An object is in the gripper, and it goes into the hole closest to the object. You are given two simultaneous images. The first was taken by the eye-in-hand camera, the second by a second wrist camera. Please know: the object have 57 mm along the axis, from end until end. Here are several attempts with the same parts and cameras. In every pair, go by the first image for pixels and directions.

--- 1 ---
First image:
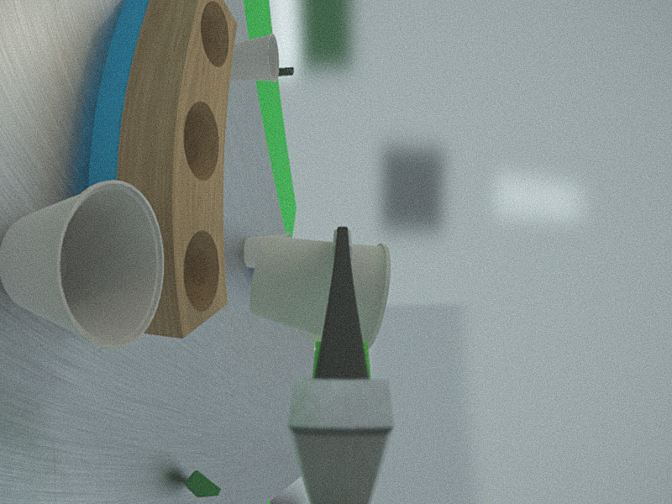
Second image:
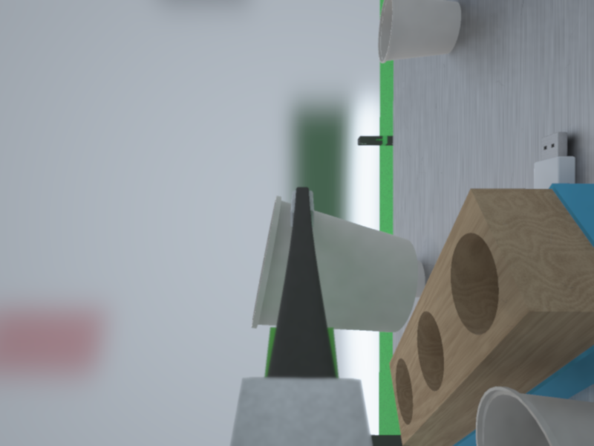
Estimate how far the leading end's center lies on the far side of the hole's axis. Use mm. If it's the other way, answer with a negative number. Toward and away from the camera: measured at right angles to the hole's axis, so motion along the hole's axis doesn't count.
-1.7
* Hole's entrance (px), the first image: (203, 271)

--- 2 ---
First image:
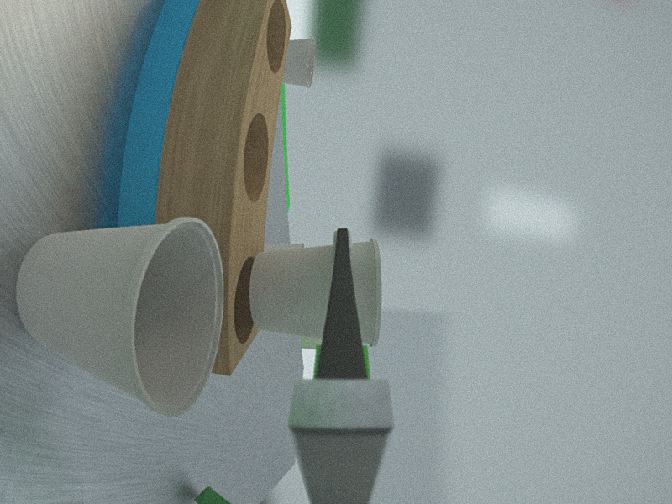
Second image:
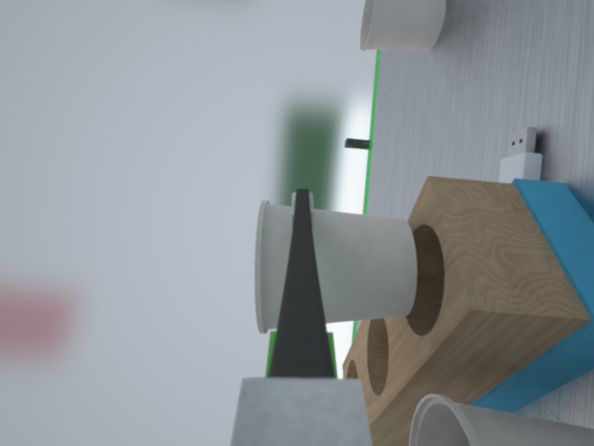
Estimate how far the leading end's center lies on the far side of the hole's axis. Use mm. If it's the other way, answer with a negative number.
+6.5
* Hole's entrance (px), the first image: (247, 300)

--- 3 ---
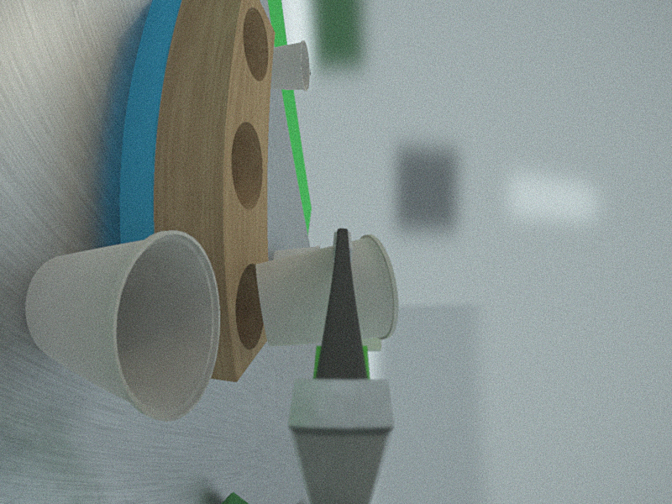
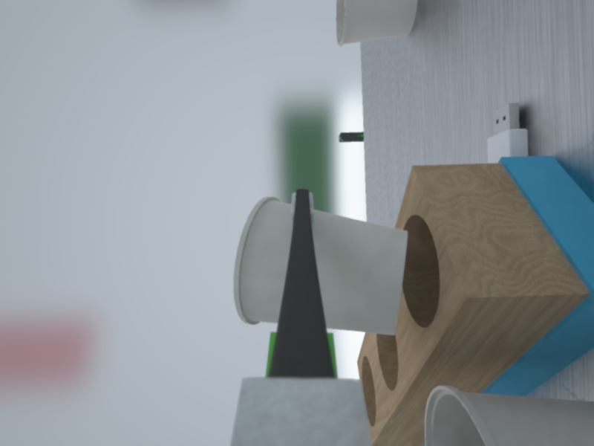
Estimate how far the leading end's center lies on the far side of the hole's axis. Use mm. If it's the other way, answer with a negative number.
-4.4
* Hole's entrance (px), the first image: (252, 306)
